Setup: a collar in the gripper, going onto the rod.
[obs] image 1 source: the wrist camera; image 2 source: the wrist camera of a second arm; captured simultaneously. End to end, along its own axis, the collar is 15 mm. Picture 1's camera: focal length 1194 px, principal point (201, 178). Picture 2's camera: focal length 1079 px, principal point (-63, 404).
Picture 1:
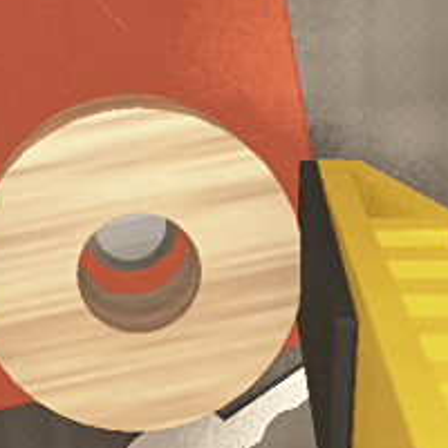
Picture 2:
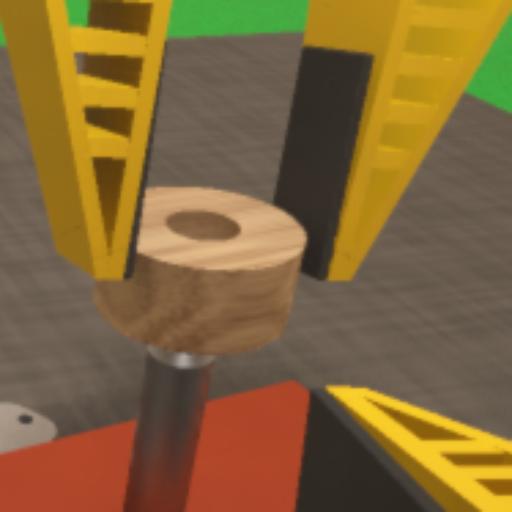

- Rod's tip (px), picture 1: (130, 225)
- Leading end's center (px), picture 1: (132, 240)
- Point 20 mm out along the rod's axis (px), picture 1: (138, 266)
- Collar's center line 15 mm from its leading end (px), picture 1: (139, 273)
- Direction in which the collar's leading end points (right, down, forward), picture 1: [-0.10, -0.17, 0.98]
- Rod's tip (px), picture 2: (182, 342)
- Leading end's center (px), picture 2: (188, 306)
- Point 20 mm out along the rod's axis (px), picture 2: (201, 237)
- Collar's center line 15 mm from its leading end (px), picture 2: (202, 225)
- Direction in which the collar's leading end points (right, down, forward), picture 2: [-0.03, 0.83, 0.55]
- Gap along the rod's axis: 6.9 mm
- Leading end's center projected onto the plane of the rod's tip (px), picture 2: (182, 341)
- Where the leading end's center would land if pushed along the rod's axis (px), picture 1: (129, 227)
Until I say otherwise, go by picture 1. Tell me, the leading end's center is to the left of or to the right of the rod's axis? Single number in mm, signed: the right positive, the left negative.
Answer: -0.1
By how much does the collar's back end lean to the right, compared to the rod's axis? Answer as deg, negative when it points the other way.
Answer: 0.0
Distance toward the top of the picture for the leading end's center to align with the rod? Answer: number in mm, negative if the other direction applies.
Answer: 0.2
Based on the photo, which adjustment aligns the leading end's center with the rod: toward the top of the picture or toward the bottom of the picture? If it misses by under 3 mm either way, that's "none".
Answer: none
